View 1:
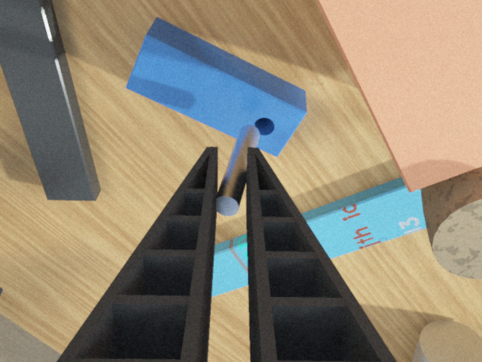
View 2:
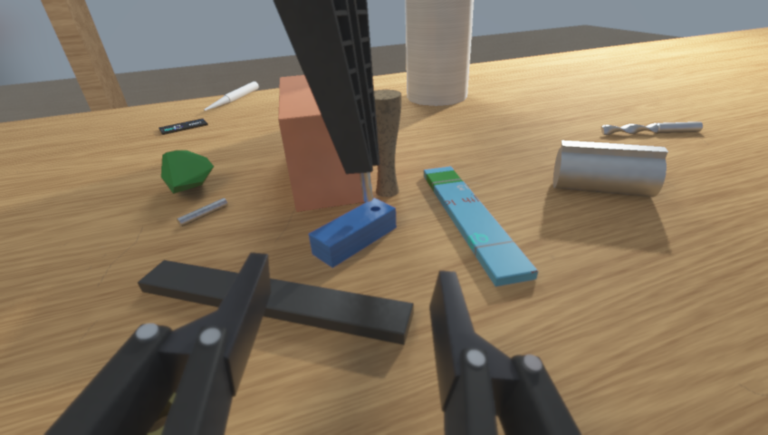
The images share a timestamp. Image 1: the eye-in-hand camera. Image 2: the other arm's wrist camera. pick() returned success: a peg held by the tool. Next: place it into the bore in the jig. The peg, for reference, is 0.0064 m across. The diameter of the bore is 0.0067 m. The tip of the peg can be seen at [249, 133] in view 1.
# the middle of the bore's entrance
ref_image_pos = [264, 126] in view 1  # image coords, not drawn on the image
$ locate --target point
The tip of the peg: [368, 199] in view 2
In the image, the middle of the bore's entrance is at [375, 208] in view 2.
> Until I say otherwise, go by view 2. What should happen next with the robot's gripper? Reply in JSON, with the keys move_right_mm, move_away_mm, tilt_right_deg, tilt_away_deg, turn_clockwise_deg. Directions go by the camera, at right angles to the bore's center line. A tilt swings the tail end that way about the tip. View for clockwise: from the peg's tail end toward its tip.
{"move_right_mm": 4.1, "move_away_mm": 2.9, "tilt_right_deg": 3, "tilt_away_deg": 6, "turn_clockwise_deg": 0}
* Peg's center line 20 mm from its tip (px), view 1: [237, 171]
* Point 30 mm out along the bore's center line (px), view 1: [260, 183]
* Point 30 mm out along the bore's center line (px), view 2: [372, 165]
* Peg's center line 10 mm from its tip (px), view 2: [366, 185]
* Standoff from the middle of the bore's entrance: 9.2 mm
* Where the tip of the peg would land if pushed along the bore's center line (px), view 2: [369, 211]
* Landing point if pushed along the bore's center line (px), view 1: [251, 118]
